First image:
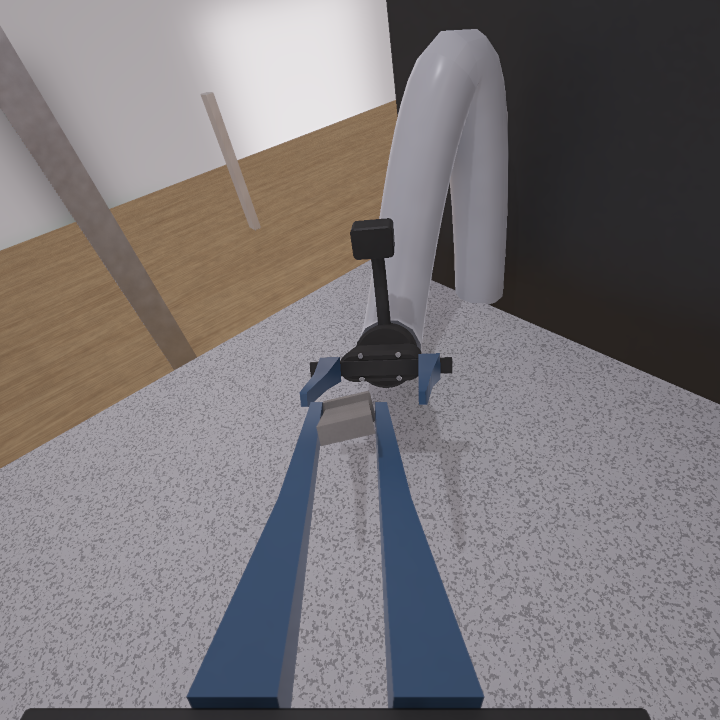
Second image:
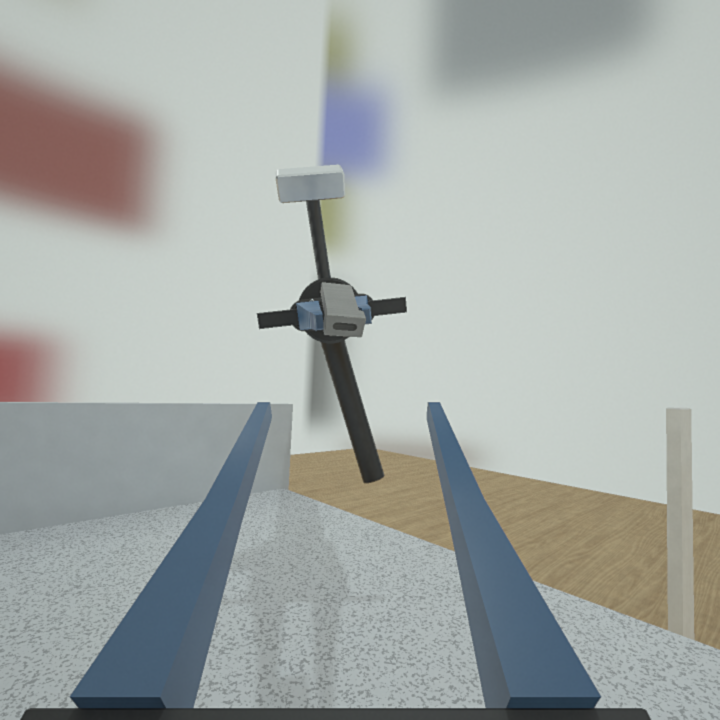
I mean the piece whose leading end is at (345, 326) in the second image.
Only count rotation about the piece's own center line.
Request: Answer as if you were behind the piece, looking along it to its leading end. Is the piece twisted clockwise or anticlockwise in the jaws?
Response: anticlockwise
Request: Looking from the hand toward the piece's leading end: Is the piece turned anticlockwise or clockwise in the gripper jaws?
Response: anticlockwise
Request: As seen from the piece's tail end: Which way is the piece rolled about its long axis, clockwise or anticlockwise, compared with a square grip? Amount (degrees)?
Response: 13° anticlockwise
